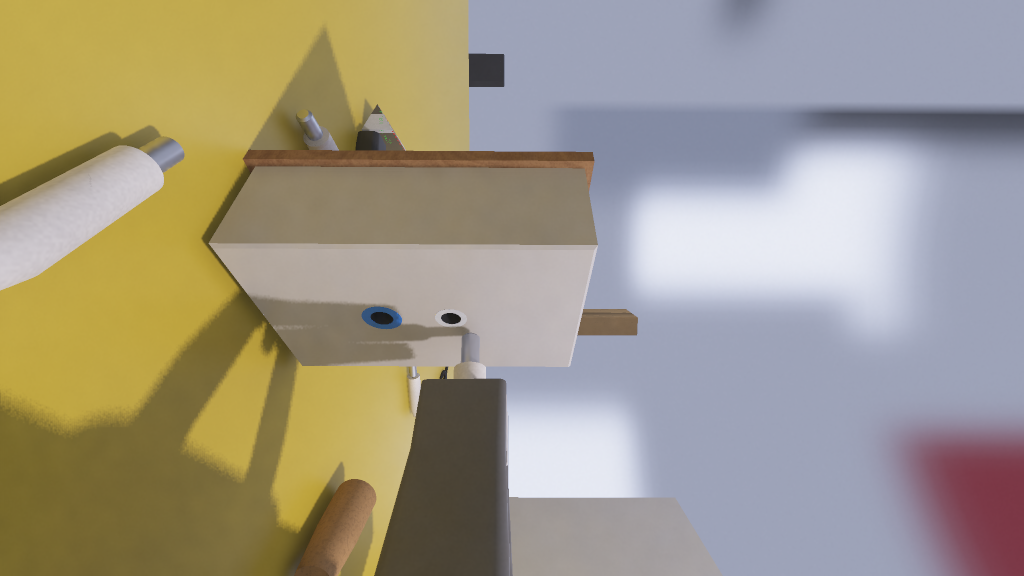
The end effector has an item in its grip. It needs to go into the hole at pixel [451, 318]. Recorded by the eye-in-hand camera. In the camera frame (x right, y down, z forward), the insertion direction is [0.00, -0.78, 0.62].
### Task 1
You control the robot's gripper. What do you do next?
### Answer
Tilt the item's tail end 2 deg left, pivoting on its tip. Move the item 6 mm left and 6 mm toward the camera. Then push it straight in.
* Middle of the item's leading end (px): [470, 335]
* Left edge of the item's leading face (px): [464, 335]
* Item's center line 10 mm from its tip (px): [470, 365]
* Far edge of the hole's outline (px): [450, 324]
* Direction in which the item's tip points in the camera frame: [-0.04, -0.80, 0.59]
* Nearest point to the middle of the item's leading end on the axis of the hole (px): [450, 323]
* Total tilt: 3 deg
